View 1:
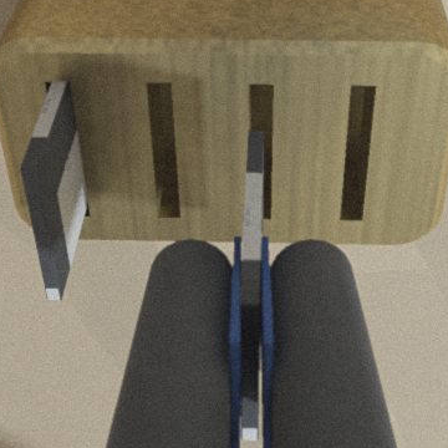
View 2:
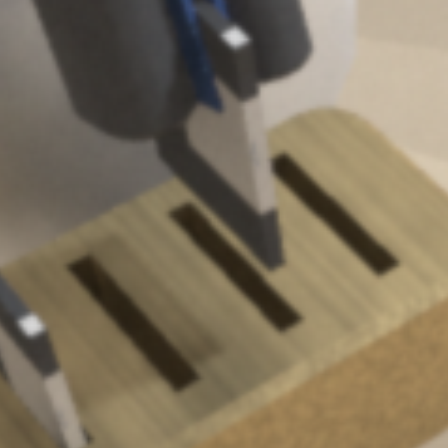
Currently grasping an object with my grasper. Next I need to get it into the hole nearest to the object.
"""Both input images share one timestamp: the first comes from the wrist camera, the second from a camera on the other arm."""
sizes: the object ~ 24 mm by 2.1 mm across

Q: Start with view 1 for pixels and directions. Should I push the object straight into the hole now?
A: Yes. It's lined up and straight, so push it straight in.

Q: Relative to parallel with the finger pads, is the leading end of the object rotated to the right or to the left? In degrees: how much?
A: 1 degree right
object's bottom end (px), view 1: (255, 198)
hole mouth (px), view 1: (260, 155)
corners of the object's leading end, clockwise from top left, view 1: (248, 129), (263, 129), (262, 259), (248, 259)
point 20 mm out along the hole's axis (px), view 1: (257, 246)
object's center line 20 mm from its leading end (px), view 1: (252, 301)
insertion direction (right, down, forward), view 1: [0.03, -0.62, 0.78]
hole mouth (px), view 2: (233, 265)
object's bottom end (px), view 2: (220, 211)
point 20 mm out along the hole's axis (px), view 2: (210, 142)
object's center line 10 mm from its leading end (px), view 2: (208, 147)
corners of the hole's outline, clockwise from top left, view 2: (165, 213), (189, 200), (305, 319), (280, 334)
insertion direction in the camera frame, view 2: [0.00, 0.57, 0.82]
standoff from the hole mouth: 9.7 mm
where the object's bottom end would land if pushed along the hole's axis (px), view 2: (231, 268)
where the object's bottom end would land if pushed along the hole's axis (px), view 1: (257, 156)
